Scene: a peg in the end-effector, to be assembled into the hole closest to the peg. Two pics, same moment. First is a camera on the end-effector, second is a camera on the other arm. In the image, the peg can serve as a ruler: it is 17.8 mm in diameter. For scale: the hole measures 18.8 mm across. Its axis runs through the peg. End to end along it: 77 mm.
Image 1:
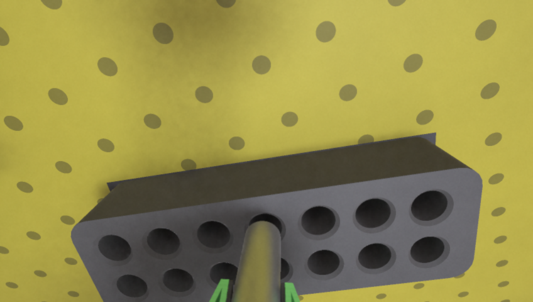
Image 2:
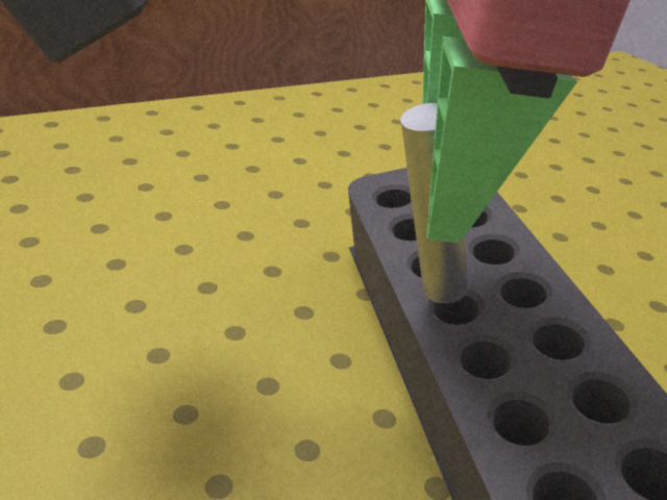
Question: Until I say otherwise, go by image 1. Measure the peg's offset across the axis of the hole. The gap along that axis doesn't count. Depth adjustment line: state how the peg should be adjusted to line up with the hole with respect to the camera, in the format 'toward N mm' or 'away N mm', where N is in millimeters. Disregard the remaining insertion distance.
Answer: away 4.6 mm
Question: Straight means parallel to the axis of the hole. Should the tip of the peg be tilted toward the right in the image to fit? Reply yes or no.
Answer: no
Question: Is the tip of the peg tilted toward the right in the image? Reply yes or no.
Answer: yes
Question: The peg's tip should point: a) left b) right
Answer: a
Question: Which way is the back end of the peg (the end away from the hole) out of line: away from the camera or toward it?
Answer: Toward it
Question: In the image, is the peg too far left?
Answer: Yes
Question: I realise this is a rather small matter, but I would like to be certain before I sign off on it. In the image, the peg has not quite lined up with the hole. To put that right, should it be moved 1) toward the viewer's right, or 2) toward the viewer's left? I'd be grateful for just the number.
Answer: 1
